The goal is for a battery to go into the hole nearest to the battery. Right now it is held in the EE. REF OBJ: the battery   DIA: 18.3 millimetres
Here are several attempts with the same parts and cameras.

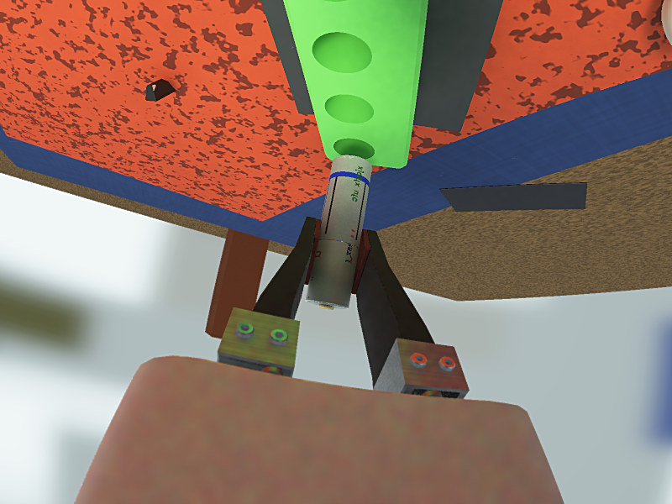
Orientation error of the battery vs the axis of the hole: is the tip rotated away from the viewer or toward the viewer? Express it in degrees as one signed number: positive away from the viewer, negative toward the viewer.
0
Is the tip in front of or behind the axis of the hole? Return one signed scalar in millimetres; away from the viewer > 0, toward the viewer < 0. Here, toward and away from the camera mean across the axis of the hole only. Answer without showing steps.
-2.8
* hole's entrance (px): (354, 149)
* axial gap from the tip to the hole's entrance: 9.4 mm

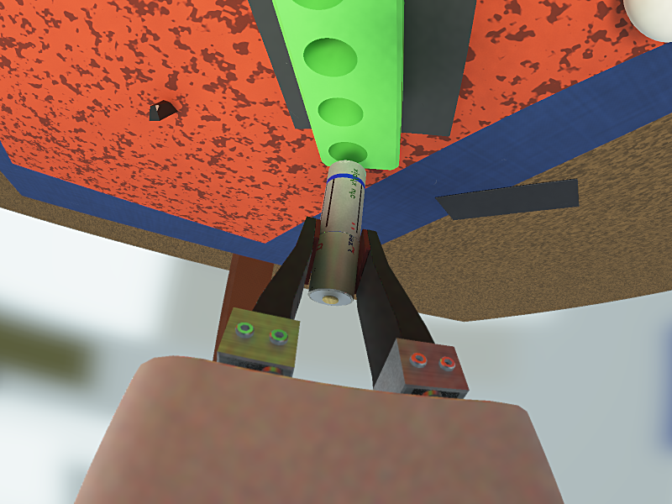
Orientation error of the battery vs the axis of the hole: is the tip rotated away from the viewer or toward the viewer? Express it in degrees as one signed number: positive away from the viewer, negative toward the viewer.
11
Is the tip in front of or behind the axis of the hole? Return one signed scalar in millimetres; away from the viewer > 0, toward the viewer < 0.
-2.7
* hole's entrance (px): (347, 153)
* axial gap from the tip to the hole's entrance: 12.8 mm

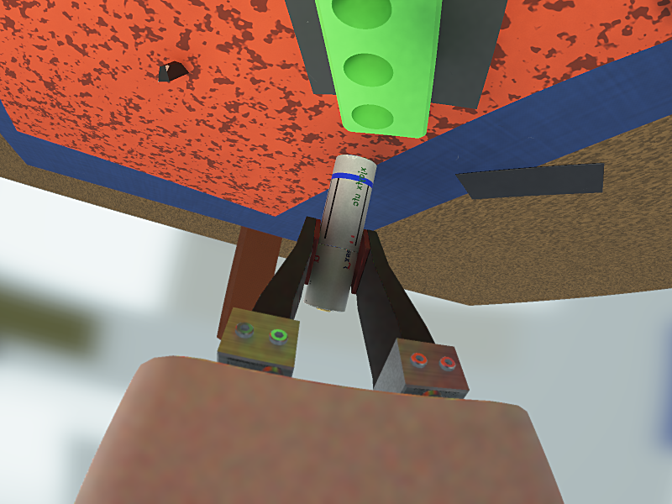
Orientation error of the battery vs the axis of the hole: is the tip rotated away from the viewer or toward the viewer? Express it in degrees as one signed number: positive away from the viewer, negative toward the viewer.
-11
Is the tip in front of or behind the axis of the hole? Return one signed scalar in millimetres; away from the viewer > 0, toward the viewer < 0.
1.2
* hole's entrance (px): (372, 117)
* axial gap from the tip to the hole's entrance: 24.4 mm

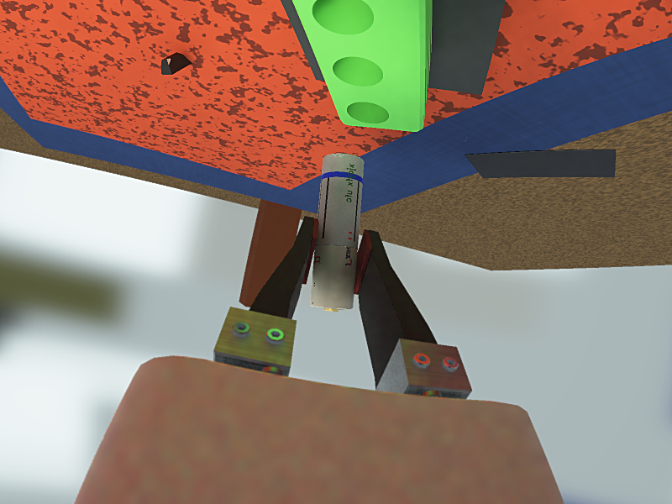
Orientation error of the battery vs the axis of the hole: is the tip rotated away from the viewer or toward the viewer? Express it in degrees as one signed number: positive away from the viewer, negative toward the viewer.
-2
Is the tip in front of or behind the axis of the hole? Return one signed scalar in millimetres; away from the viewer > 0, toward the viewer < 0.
1.5
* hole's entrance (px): (367, 113)
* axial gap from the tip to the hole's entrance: 25.1 mm

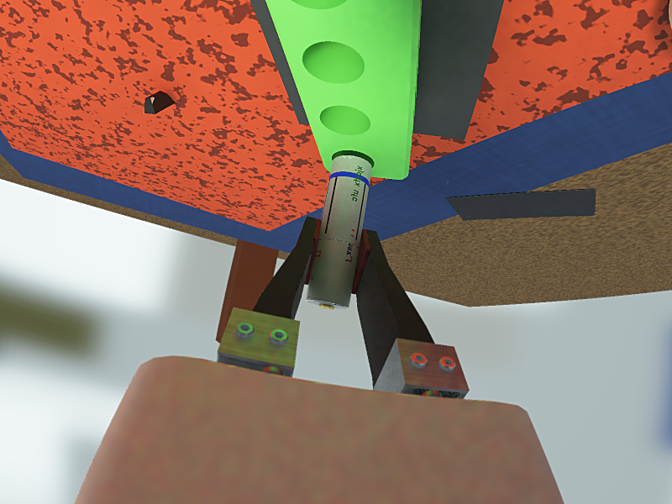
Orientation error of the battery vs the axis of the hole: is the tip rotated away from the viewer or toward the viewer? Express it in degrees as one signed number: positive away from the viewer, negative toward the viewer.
0
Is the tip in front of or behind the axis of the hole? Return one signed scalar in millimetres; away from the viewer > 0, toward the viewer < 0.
0.0
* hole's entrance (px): (352, 161)
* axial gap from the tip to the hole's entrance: 1.7 mm

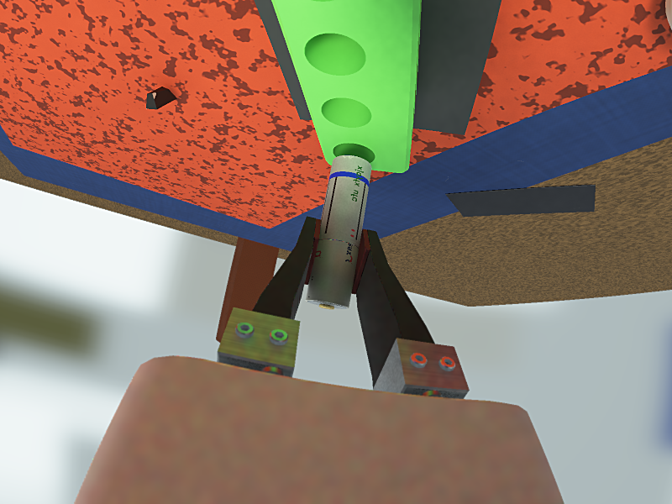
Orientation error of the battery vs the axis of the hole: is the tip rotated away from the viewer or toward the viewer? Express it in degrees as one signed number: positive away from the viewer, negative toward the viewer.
0
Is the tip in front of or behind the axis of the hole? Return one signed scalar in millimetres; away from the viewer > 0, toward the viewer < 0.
0.0
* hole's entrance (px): (353, 154)
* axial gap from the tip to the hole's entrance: 5.4 mm

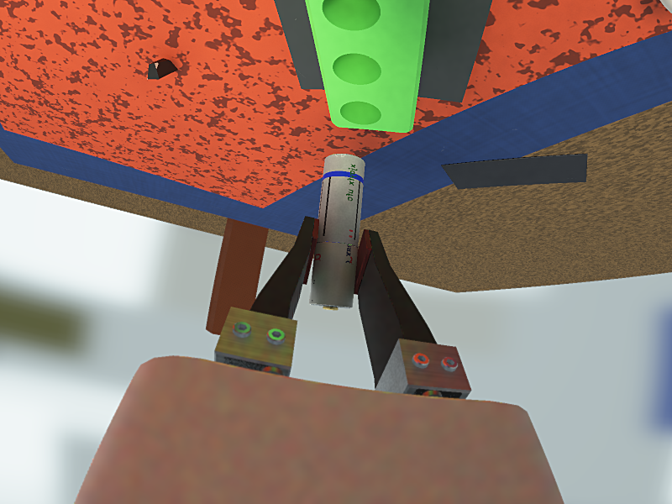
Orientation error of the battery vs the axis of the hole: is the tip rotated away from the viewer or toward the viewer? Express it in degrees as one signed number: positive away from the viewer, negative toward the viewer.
-3
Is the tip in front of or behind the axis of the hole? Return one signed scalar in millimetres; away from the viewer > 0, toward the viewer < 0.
1.2
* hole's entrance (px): (360, 113)
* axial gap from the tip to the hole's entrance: 26.8 mm

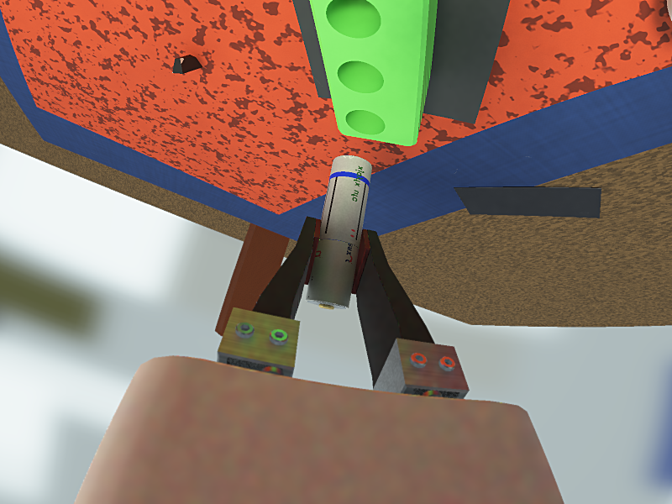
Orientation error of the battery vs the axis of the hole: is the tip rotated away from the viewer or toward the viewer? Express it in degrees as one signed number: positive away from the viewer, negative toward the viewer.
-1
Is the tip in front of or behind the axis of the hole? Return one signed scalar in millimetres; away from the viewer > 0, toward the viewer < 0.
0.1
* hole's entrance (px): (365, 122)
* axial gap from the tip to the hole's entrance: 24.6 mm
